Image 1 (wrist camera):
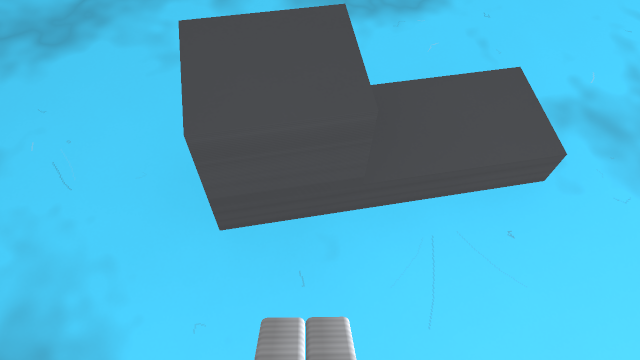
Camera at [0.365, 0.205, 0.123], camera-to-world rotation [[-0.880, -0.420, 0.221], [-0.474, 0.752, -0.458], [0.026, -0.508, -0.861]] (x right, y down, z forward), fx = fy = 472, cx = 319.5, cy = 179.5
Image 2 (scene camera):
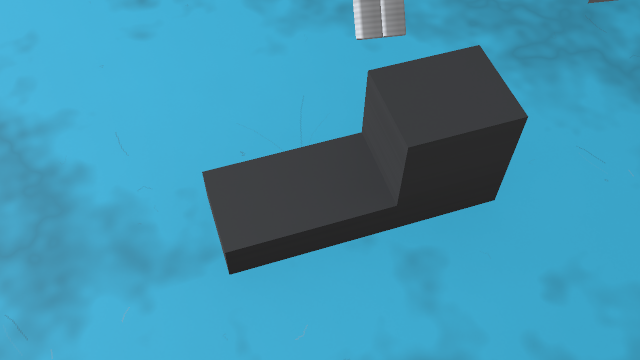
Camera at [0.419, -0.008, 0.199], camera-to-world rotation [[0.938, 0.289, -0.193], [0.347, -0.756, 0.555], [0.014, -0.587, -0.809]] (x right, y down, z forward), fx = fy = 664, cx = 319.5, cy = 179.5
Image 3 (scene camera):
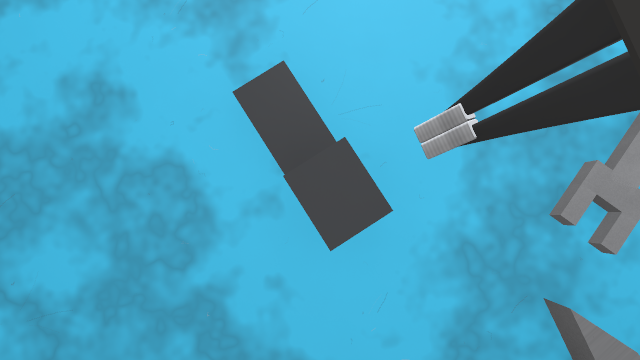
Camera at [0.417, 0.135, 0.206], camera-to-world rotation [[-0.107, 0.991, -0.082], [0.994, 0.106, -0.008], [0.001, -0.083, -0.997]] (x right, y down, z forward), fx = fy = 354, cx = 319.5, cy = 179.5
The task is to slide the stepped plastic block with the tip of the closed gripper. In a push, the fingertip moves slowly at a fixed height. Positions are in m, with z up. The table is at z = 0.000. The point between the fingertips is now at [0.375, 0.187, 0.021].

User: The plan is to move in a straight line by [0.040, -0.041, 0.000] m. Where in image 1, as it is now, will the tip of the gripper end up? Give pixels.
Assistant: [249, 127]

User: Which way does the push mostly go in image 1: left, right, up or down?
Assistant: up

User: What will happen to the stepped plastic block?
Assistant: It slides, and turns clockwise by about 20° (seen from above).

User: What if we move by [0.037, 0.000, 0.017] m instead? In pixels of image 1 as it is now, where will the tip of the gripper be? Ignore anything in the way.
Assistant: [137, 227]
